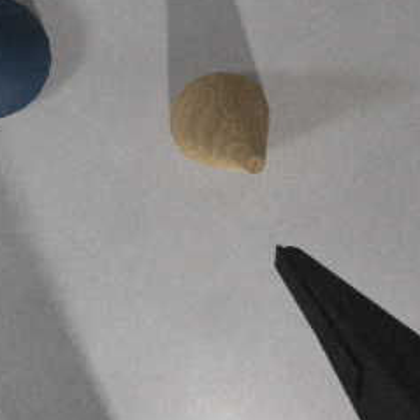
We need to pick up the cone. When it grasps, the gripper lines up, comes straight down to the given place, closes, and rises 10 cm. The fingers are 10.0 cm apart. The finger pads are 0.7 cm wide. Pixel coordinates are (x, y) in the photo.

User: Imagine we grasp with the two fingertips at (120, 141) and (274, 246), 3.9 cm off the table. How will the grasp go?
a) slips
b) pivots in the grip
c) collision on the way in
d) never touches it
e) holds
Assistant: d
